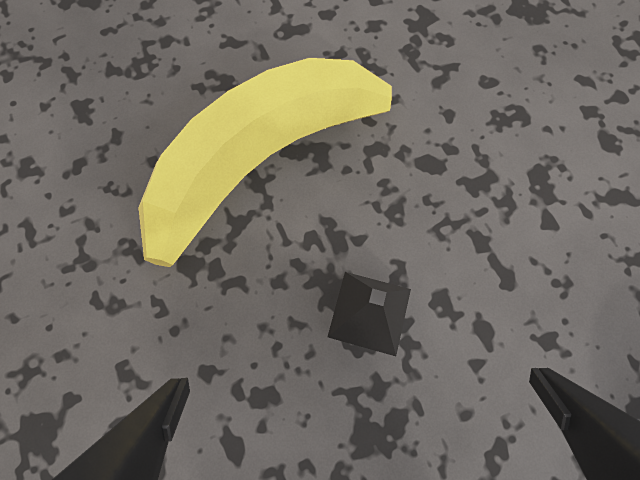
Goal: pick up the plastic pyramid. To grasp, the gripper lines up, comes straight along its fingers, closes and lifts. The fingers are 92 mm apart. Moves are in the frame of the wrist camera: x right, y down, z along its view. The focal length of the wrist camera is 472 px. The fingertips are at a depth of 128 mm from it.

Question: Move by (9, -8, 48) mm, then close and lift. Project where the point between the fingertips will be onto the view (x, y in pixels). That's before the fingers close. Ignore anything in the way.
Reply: (373, 320)

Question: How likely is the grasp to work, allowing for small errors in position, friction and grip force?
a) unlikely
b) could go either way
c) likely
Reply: b

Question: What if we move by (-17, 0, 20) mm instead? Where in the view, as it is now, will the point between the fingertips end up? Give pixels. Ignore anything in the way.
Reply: (299, 360)

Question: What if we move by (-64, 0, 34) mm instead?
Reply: (165, 349)

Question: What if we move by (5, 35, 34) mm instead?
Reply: (366, 450)

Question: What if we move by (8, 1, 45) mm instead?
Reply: (372, 346)

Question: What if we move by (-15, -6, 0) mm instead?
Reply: (304, 355)

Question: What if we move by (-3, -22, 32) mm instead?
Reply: (341, 286)
